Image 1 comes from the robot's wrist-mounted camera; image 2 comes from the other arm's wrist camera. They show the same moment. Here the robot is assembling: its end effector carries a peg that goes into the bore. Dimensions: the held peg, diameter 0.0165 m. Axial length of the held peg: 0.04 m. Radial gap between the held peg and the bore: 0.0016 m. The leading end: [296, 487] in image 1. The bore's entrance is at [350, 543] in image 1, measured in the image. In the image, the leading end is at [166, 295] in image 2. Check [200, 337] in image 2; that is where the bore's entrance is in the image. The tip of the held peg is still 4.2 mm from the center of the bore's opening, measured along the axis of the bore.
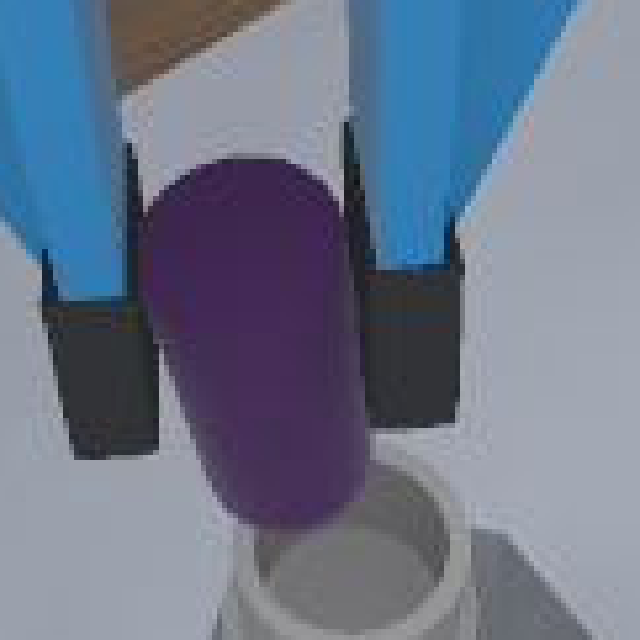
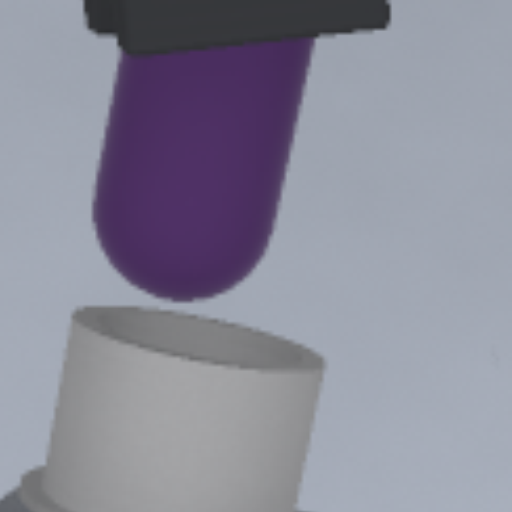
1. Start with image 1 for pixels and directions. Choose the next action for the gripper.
Swing the peg's tail end 5 deg right, pivoting on its leading end. Shift the peg 5.3 mm right and 4.3 mm closer to the camera. Then guide it straight in.
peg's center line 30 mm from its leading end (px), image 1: [255, 317]
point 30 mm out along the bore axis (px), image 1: [353, 384]
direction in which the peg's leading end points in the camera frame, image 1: [0.17, 0.36, 0.92]
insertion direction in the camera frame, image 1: [0.09, 0.36, 0.93]
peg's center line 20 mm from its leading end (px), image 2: [210, 80]
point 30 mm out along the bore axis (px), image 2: [261, 20]
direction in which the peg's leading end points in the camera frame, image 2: [-0.23, 0.93, 0.30]
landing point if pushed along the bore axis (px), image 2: [158, 340]
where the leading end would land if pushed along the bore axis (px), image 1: [297, 507]
